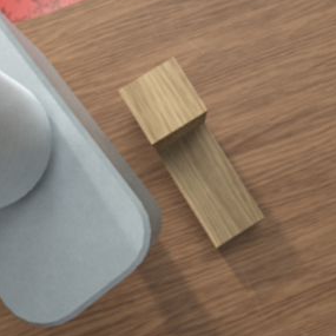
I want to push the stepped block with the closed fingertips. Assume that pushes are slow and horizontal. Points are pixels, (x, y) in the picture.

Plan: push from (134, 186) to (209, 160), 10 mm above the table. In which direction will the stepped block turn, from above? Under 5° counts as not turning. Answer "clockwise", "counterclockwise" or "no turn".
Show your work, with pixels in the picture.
In the picture, it goes mostly right.
The center of mass is at (183, 140).
The push's line passes below the center of mass.
Pushing right, below the center of mass, turns it counterclockwise.
Answer: counterclockwise
